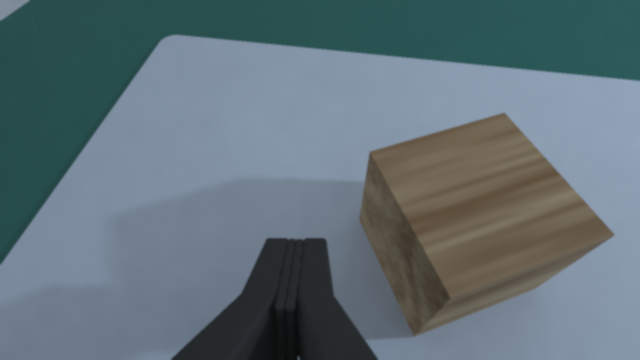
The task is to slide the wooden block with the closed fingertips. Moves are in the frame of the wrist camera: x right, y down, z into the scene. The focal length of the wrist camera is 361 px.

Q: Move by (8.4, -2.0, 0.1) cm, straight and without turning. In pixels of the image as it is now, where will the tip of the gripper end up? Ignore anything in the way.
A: (552, 204)

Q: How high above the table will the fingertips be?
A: 4.0 cm

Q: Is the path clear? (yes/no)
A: no
